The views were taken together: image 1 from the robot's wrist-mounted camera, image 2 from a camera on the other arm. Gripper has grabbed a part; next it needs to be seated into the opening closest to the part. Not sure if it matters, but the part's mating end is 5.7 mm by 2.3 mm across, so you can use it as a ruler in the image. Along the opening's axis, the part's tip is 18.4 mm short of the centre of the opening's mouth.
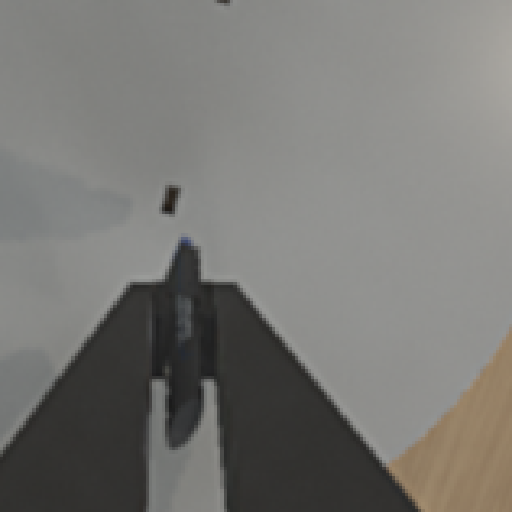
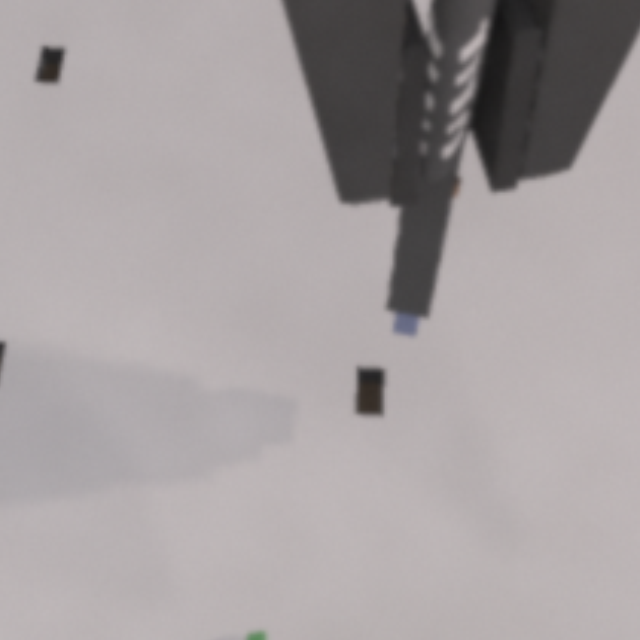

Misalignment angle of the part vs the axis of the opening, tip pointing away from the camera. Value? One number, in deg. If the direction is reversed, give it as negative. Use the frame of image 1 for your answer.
-7
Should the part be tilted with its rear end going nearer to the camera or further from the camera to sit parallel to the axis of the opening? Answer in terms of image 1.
nearer
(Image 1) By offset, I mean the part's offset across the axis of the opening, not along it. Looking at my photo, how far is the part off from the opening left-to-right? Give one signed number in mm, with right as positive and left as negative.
+0.8 mm
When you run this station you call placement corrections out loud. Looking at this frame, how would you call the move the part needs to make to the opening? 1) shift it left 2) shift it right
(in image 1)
1
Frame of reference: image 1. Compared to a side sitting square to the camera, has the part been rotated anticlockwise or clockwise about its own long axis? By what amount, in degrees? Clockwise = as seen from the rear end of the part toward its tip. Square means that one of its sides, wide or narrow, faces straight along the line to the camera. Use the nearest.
Can't tell exactly from this view: somewhere between 29° clockwise and 1° anticlockwise. I'd look again from closer, or from another side.
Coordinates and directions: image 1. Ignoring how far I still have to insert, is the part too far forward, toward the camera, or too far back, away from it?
It's too far back.
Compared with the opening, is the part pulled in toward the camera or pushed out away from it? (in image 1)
Pushed out
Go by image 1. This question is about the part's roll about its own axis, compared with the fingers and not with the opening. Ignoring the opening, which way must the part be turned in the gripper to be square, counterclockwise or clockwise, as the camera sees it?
It must be turned counterclockwise in the gripper.
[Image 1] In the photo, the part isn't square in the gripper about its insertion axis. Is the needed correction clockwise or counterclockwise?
Counterclockwise
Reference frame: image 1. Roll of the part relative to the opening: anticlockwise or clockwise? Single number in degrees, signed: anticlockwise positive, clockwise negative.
-8
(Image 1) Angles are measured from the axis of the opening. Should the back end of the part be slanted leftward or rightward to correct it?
It should be slanted rightward.
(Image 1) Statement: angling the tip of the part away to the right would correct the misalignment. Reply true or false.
false
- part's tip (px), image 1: (181, 248)
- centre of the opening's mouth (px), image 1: (170, 200)
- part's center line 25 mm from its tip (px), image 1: (182, 314)
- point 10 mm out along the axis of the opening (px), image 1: (172, 214)
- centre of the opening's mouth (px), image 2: (370, 391)
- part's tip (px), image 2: (409, 311)
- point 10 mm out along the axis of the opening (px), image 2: (378, 333)
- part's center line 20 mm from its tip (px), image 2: (431, 183)
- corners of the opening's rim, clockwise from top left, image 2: (357, 366), (385, 368), (383, 416), (354, 414)
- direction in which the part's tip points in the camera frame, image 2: [0.00, 0.36, 0.93]
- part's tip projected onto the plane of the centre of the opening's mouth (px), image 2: (391, 421)
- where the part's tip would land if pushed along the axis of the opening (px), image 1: (177, 219)
